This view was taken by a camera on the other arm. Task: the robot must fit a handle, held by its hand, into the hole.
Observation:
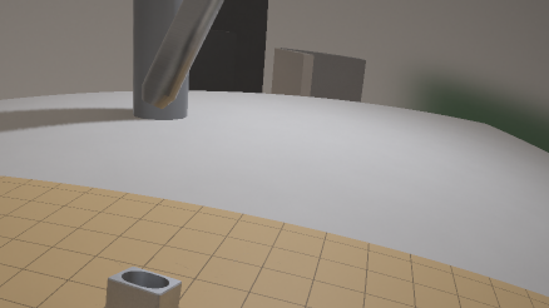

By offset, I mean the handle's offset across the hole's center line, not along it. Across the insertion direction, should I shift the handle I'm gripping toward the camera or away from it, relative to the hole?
I should shift it away from the camera.

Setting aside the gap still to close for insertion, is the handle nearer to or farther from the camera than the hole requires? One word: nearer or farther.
nearer

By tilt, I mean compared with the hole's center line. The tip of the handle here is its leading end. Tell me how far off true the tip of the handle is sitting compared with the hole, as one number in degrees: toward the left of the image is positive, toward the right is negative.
18.5°

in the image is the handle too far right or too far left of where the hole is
too far left

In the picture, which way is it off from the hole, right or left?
left
